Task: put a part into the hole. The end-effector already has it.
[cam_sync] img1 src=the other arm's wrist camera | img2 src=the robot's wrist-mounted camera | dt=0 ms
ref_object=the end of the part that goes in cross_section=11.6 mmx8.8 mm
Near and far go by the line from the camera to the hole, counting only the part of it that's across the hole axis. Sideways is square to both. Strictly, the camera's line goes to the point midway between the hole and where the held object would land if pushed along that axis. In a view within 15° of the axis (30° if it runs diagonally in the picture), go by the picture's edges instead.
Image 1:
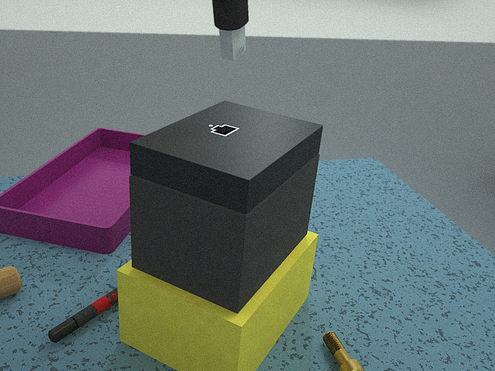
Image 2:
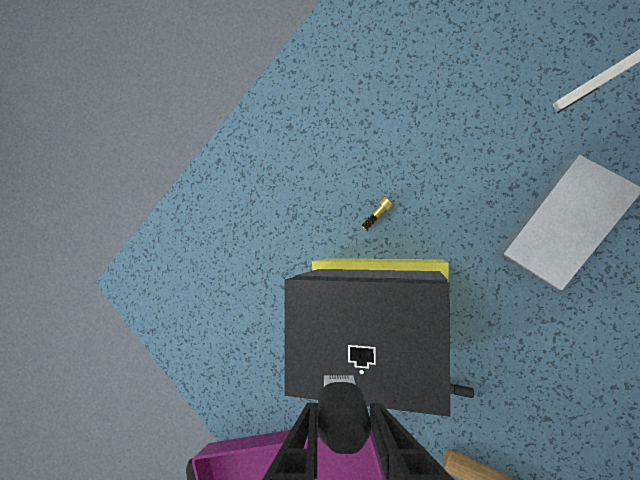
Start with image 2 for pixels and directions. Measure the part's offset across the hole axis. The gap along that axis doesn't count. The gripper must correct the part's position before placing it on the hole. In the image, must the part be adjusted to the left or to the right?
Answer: To the right
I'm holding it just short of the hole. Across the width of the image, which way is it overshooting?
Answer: To the left.
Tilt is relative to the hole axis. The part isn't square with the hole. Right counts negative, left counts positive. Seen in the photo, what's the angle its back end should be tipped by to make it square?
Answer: 14°
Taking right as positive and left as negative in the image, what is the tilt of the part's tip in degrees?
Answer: -14°
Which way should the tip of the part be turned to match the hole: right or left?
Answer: Right
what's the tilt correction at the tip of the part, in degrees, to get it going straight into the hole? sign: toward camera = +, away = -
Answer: +7°
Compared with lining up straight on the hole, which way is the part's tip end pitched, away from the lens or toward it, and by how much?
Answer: Away from the lens, 7°
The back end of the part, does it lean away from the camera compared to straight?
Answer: No
